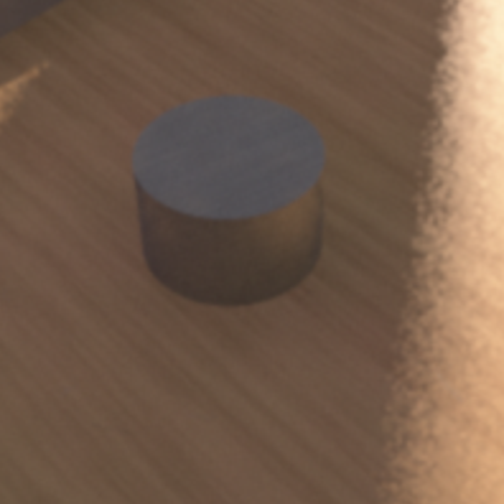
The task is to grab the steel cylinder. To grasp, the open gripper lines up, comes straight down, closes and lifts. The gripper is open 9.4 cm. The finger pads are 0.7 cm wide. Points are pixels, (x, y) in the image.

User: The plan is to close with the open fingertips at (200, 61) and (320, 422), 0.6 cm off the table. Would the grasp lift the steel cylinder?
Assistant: Yes.
